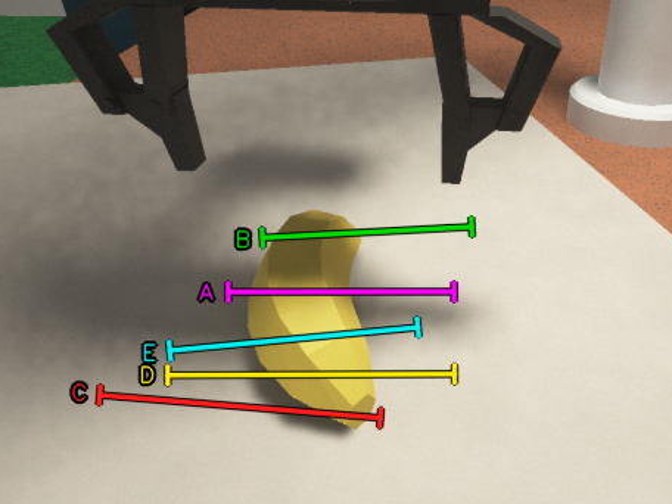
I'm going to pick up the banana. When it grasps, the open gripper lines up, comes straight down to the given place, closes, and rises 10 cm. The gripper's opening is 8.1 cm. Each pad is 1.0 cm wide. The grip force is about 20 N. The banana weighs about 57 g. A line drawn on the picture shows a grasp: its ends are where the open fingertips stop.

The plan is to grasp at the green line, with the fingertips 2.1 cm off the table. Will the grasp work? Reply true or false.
false
